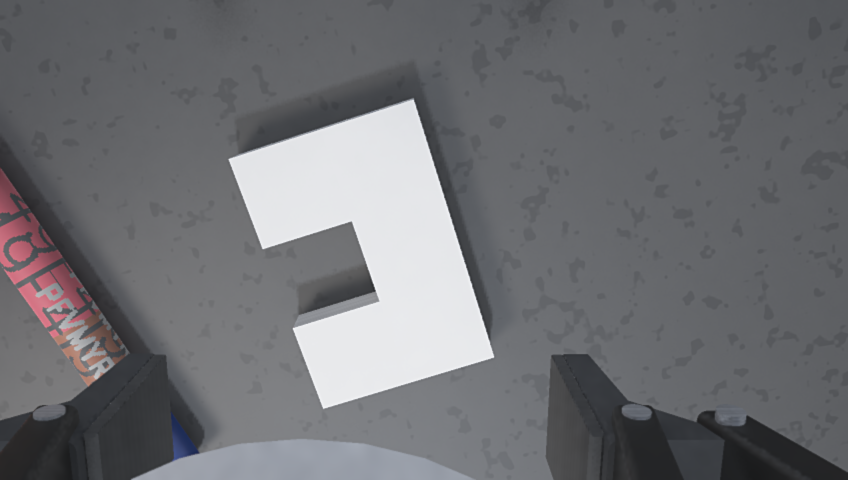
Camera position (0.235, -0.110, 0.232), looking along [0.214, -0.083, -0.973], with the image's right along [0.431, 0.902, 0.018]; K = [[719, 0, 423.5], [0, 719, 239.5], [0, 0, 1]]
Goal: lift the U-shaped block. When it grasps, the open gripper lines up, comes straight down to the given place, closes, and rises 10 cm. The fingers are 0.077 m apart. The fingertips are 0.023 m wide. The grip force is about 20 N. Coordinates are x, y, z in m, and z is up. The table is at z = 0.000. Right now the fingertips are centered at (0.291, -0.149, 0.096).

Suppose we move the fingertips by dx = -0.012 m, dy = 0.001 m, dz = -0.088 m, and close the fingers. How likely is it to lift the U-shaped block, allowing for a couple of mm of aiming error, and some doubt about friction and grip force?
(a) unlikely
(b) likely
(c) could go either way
c

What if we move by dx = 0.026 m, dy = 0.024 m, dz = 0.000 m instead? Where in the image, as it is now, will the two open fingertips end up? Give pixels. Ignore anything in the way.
(336, 462) and (702, 462)

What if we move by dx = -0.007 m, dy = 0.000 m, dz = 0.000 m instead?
(153, 378) and (534, 379)
